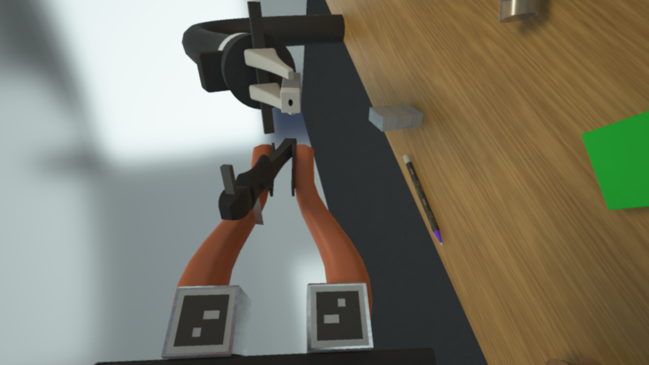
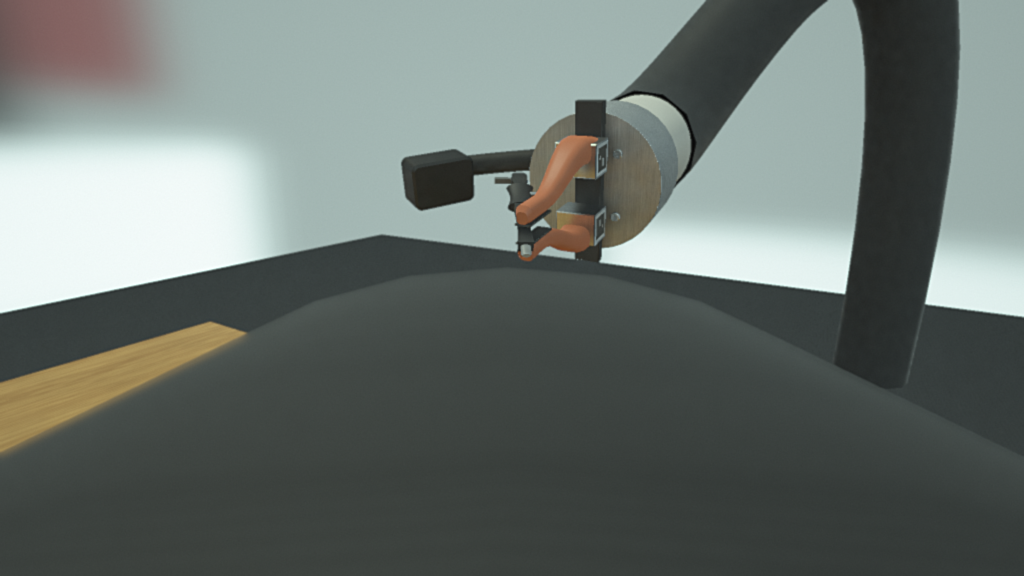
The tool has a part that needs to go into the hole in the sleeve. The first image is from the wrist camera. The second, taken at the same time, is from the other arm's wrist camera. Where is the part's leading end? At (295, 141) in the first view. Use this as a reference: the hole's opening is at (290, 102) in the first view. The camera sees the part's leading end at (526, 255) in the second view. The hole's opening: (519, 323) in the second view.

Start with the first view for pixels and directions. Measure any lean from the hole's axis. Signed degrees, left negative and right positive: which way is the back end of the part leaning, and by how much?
-17°
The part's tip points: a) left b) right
b
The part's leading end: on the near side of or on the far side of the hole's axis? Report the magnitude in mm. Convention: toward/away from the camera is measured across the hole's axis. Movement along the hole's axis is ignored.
Near side, 7 mm
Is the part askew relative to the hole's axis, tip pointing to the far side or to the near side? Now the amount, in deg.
Far side, 10°
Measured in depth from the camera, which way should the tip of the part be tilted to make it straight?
Toward the camera
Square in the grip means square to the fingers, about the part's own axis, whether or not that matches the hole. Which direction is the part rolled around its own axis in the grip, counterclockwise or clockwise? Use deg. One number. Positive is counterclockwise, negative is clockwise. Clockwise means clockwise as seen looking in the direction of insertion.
4
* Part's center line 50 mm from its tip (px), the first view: (245, 192)
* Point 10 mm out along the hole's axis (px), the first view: (289, 109)
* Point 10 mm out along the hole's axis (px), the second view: (524, 306)
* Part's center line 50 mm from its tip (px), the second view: (519, 188)
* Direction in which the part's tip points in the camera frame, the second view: [0.04, 0.69, -0.73]
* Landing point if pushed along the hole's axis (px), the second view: (499, 335)
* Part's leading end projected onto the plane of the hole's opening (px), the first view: (297, 93)
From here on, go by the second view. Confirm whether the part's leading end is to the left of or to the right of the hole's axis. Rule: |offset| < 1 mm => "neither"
Left
